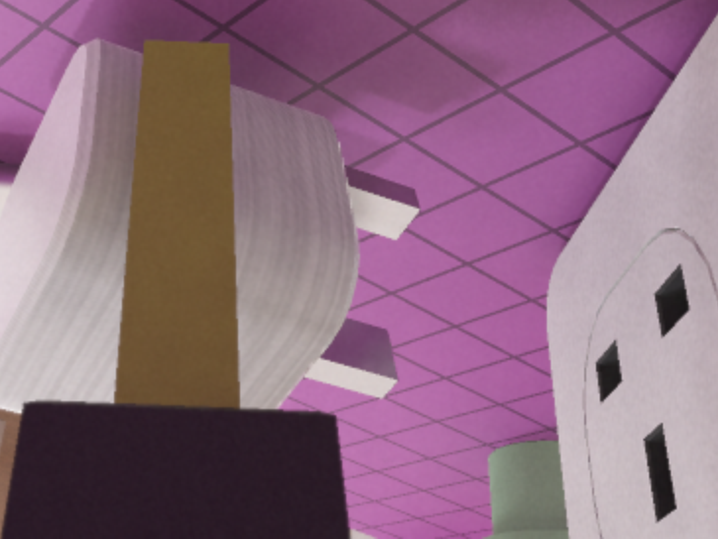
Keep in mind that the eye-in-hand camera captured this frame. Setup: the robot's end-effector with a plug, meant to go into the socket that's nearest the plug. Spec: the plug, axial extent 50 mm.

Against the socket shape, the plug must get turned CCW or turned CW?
CW
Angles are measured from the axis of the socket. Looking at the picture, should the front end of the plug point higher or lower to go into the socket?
higher
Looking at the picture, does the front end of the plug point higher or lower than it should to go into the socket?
lower
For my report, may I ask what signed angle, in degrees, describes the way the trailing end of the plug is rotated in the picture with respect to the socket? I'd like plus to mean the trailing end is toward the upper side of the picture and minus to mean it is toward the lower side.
+8°
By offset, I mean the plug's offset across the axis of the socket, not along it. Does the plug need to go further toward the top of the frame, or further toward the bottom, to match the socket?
Further toward the bottom
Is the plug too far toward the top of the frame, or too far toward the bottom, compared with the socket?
Too far toward the top
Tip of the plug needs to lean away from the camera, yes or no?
No
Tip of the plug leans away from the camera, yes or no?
Yes
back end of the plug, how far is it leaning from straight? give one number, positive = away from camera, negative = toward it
-20°
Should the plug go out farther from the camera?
No
